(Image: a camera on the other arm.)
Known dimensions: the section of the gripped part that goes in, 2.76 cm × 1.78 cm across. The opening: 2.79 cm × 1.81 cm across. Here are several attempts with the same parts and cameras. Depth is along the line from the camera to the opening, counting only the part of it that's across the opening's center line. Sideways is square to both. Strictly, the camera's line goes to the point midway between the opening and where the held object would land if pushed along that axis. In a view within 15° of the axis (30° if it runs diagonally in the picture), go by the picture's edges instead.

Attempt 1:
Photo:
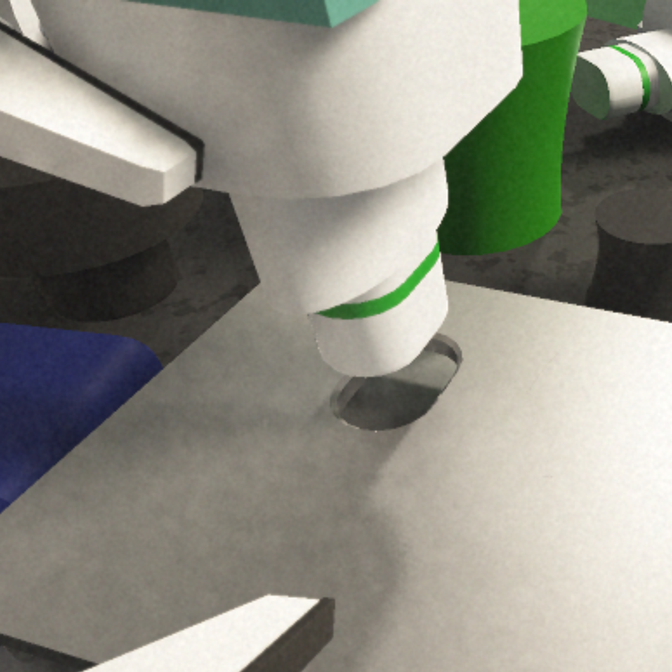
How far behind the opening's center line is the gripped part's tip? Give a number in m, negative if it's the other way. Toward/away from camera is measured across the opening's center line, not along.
0.0000

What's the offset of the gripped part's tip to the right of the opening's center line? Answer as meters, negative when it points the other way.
0.0000

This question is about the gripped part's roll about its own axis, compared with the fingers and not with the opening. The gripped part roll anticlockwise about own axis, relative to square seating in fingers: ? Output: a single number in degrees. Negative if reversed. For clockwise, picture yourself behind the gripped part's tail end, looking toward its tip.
0

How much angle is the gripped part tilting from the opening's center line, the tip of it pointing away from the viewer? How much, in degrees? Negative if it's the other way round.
0

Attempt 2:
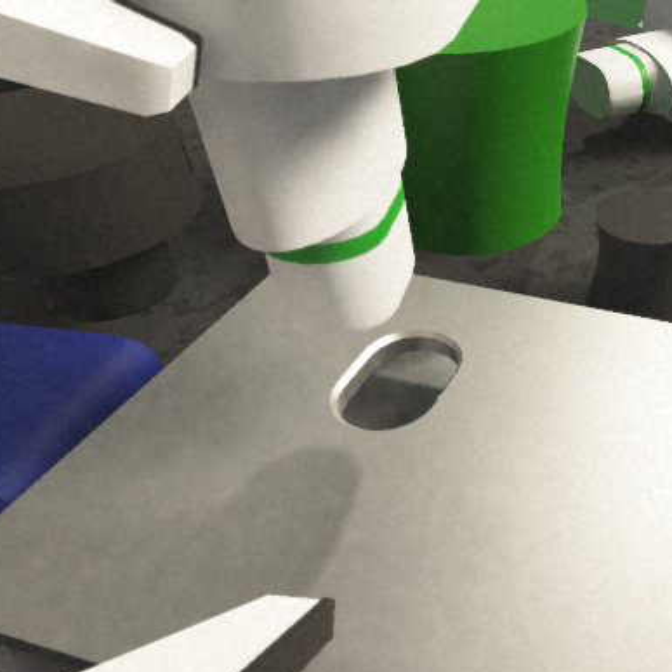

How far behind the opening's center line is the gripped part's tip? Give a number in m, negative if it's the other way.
-0.0061

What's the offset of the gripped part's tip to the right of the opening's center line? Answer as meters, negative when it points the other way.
-0.0039

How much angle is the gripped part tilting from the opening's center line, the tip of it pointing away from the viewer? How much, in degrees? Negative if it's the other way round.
-2

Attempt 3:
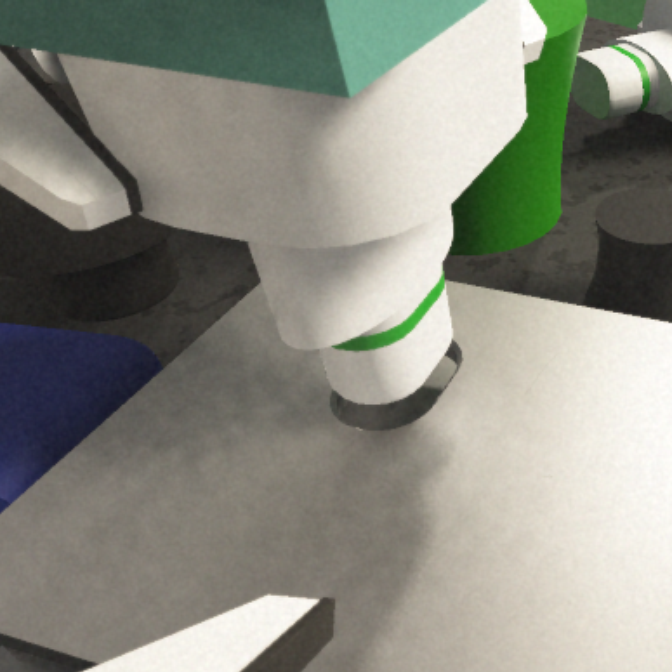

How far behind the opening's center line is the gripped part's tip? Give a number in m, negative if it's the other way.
0.0000

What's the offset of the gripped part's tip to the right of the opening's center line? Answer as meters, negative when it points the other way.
0.0000

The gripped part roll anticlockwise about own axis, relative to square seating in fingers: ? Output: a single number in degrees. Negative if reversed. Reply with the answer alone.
23

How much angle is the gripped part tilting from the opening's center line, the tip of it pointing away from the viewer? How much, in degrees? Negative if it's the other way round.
0

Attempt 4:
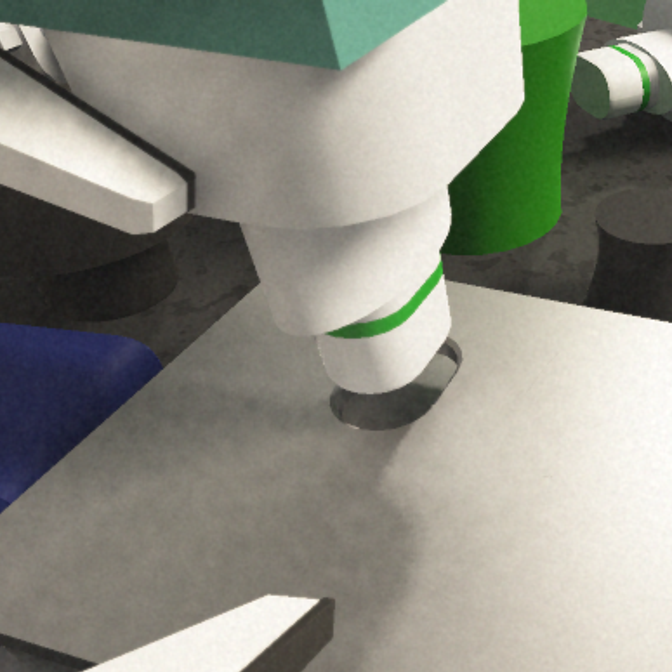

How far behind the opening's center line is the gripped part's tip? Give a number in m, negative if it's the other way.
0.0000

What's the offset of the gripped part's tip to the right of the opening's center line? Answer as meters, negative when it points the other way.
0.0000

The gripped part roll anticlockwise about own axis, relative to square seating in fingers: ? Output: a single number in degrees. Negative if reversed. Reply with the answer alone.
4

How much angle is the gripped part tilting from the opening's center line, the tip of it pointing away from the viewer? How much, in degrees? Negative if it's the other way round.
0

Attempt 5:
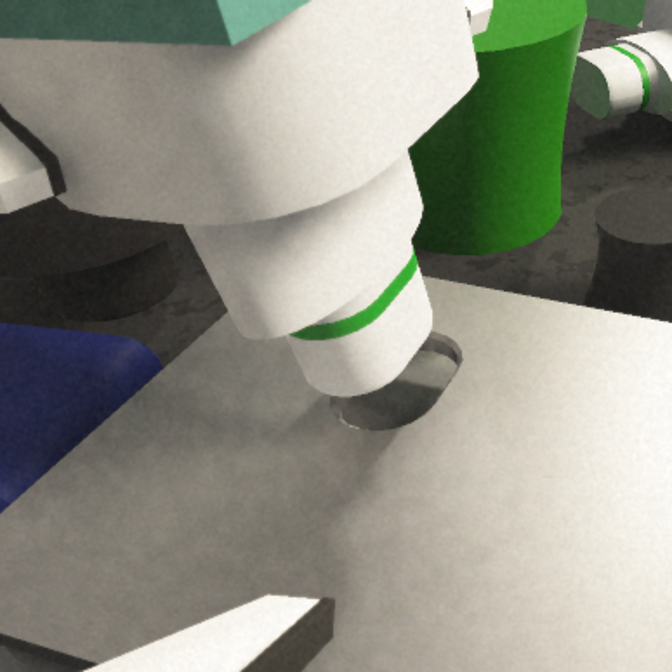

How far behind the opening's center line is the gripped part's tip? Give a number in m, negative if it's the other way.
-0.0019

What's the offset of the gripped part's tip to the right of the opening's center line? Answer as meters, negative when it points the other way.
-0.0032

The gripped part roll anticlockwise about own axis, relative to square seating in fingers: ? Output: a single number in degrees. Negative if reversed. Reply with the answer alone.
18

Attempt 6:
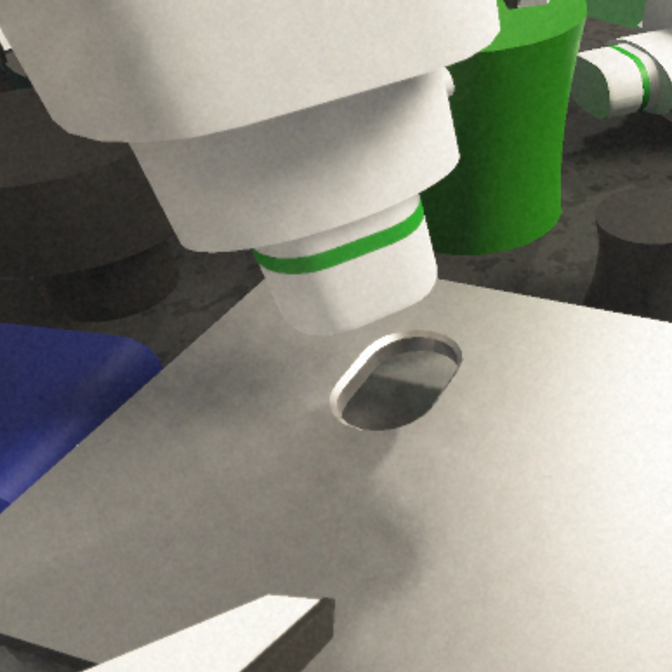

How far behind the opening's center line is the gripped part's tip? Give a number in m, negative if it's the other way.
0.0021

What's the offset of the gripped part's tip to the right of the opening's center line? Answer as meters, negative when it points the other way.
-0.0026

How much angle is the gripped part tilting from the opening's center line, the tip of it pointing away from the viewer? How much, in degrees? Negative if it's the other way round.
0

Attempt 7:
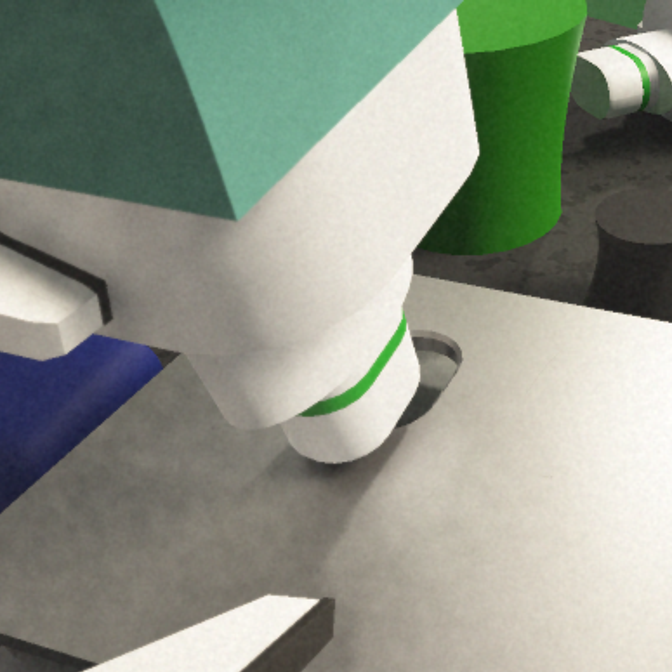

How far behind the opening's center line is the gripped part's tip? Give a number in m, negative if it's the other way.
-0.0103

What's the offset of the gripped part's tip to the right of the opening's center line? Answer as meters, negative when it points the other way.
-0.0081

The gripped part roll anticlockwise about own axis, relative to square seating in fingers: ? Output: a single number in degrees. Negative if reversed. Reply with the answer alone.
0

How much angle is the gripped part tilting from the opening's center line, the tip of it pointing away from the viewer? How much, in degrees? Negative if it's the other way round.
5

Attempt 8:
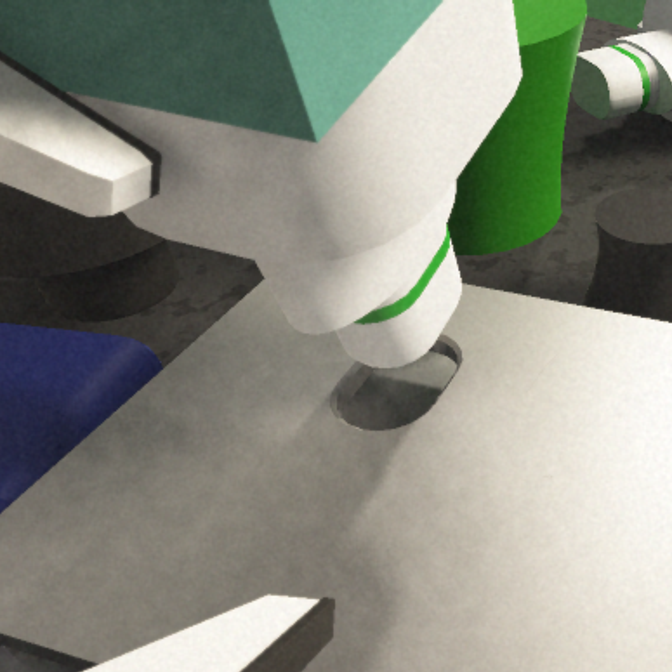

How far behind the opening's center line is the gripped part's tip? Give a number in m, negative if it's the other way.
0.0055

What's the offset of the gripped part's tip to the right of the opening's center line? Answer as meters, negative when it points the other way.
0.0037

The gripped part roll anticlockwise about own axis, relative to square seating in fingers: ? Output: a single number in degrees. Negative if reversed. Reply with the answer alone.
0

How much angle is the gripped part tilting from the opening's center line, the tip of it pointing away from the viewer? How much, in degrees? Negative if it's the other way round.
10
